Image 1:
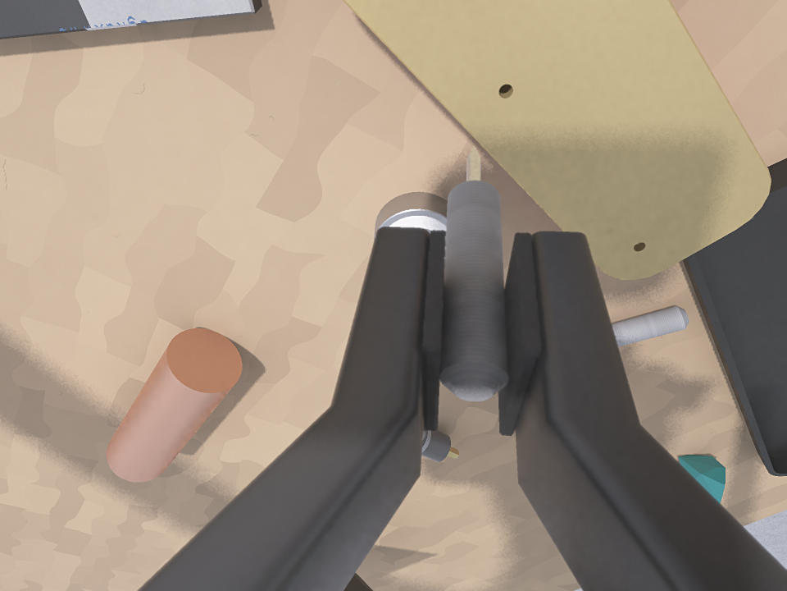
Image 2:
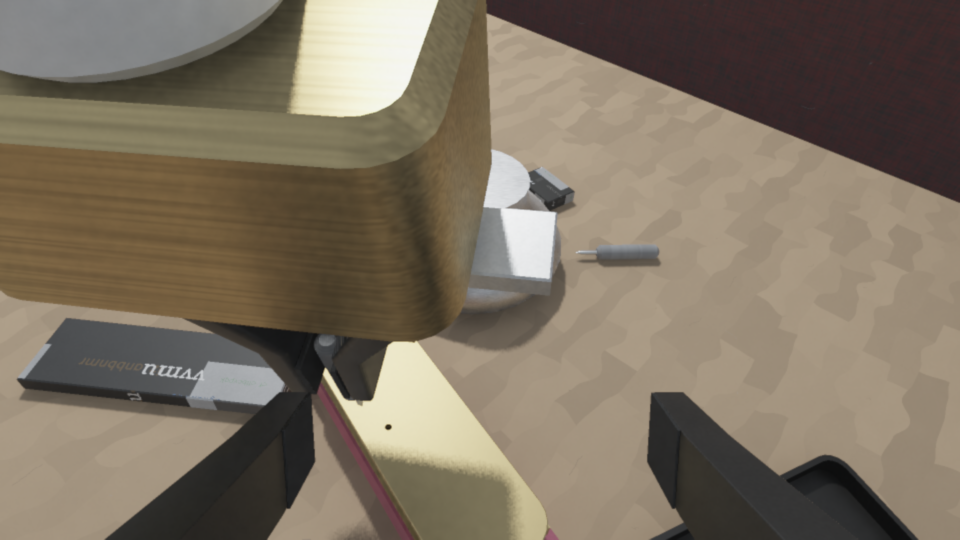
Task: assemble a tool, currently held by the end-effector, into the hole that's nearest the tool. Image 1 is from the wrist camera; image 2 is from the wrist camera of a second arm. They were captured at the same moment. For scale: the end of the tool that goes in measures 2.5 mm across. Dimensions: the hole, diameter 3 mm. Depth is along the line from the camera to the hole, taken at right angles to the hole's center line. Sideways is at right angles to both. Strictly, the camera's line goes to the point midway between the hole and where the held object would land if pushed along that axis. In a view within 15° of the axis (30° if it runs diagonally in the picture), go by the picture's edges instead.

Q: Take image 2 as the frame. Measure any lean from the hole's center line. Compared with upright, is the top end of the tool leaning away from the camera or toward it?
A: toward
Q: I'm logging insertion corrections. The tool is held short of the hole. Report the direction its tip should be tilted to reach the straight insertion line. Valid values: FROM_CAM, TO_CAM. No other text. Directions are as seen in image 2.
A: TO_CAM
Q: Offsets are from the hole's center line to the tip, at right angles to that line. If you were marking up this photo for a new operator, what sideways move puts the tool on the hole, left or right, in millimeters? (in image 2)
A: Right, 9 mm
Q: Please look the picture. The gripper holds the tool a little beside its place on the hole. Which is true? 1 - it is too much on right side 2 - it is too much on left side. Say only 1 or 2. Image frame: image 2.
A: 2
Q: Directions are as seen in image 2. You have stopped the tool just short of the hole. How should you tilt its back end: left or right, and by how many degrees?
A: Right, 8°
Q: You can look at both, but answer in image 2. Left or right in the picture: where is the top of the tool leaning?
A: Left
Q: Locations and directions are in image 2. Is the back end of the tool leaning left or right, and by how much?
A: Left, 8°
